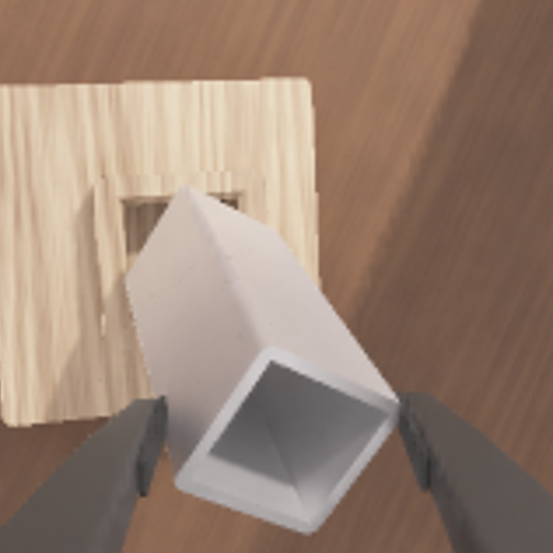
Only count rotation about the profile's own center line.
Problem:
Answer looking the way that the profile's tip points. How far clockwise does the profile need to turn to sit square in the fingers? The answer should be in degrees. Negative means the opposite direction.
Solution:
-35
